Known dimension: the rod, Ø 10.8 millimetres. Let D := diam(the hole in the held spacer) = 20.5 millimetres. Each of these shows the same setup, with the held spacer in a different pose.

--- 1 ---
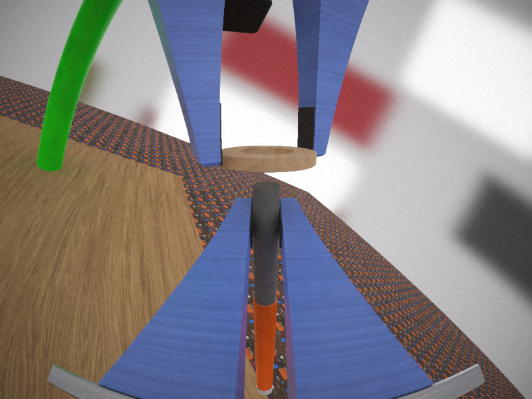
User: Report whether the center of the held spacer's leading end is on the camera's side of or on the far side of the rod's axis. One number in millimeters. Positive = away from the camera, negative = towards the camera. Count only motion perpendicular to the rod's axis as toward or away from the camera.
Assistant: 0
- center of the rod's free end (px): (266, 185)
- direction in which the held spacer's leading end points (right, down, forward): [-0.01, 0.94, 0.33]

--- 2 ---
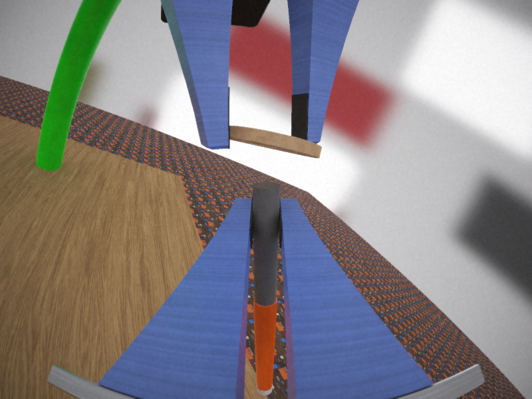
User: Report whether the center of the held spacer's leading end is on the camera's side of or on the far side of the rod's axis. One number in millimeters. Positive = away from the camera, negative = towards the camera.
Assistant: 1
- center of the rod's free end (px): (266, 185)
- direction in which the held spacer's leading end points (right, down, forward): [-0.21, 0.96, 0.19]

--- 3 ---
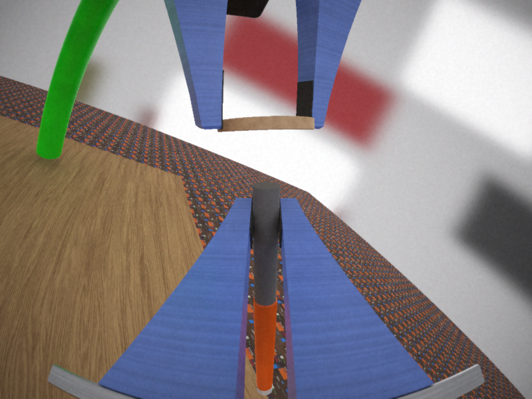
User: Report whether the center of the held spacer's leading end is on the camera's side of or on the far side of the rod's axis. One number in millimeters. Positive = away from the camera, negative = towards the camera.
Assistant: 5
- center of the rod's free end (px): (266, 185)
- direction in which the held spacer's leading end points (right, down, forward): [0.03, 0.96, 0.28]

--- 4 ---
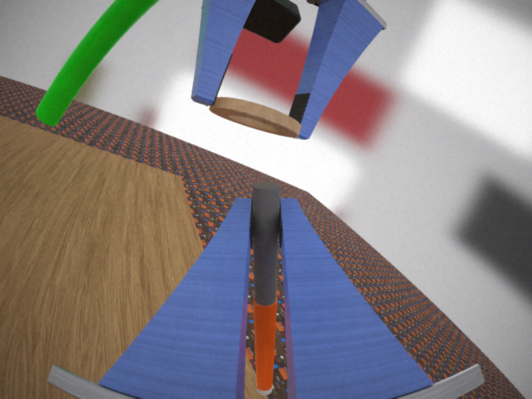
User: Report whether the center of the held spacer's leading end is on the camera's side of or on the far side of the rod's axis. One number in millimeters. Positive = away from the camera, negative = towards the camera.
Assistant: 8
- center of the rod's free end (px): (266, 185)
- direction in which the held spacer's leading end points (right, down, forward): [-0.30, 0.94, 0.16]

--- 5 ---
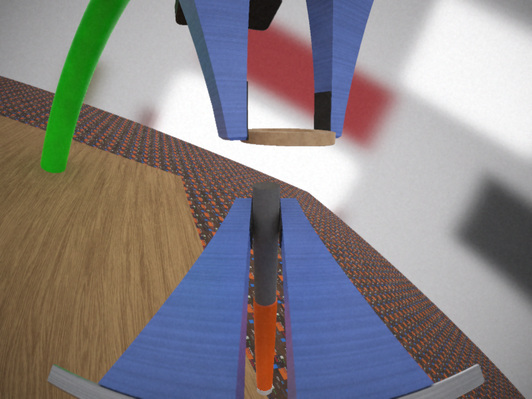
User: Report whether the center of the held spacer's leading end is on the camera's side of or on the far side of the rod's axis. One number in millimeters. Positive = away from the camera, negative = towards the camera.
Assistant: 6
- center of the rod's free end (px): (266, 185)
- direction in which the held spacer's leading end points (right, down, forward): [0.00, 0.94, 0.34]

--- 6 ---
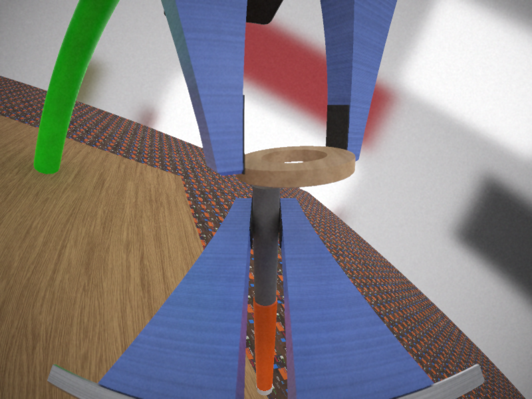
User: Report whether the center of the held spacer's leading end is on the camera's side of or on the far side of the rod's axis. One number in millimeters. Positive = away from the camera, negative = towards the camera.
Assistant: -15
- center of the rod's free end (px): (266, 185)
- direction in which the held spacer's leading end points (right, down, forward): [0.08, 0.93, 0.36]

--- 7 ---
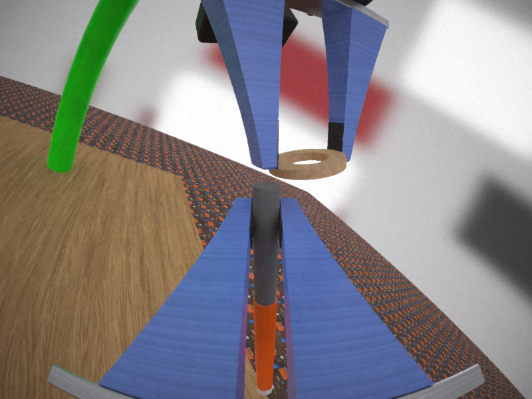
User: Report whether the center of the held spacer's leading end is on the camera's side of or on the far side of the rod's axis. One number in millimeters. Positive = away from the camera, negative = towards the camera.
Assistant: 23
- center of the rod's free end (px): (266, 185)
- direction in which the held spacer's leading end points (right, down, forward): [0.13, 0.90, 0.41]

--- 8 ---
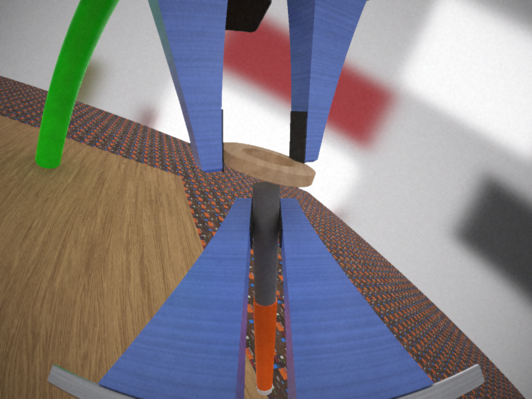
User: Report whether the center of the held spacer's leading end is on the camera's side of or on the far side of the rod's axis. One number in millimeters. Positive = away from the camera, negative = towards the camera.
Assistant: 0
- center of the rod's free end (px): (266, 185)
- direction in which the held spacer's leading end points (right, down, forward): [-0.28, 0.89, 0.34]
